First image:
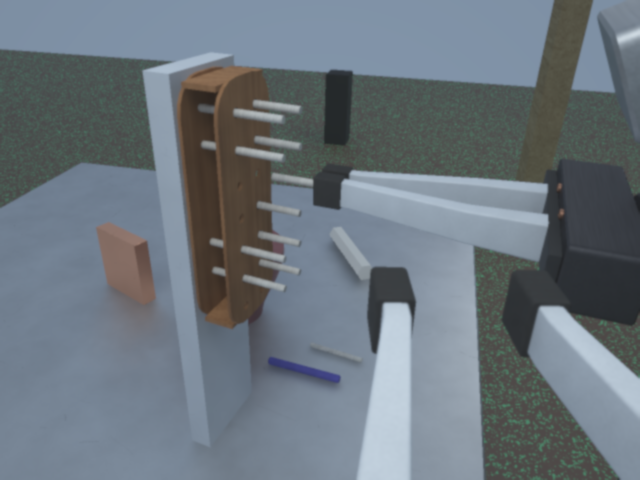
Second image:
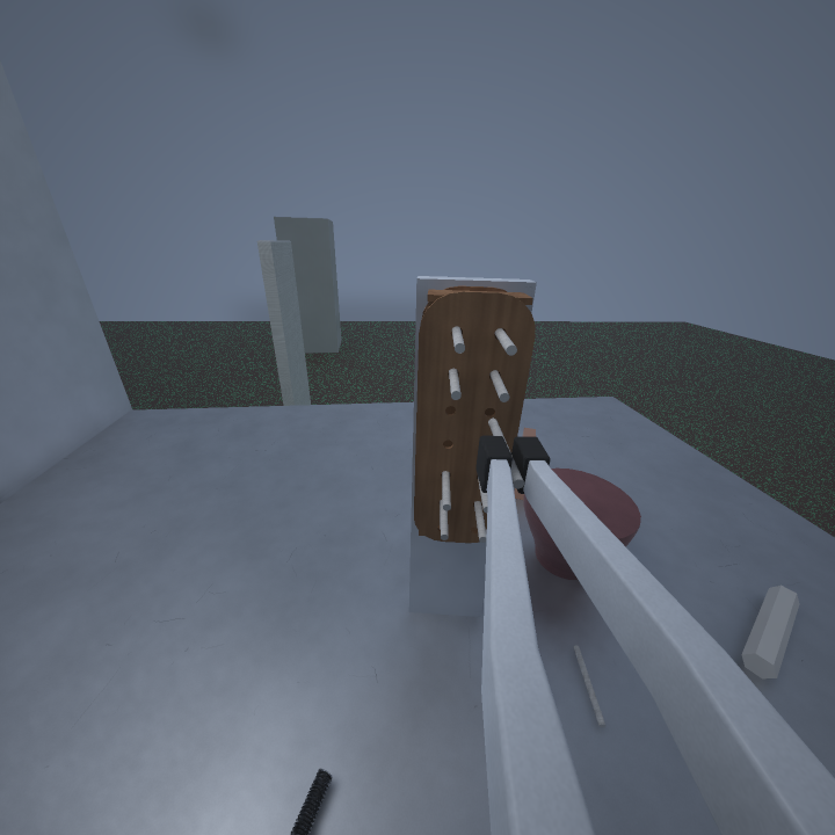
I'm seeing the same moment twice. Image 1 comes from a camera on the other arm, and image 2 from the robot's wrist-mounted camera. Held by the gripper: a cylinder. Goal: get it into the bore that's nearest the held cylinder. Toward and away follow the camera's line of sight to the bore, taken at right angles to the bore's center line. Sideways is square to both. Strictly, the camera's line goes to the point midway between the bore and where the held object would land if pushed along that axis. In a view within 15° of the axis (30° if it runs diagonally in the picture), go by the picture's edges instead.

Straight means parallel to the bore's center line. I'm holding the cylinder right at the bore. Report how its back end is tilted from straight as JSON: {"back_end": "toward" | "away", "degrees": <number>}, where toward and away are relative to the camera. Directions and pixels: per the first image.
{"back_end": "away", "degrees": 3}

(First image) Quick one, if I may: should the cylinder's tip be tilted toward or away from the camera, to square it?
Away
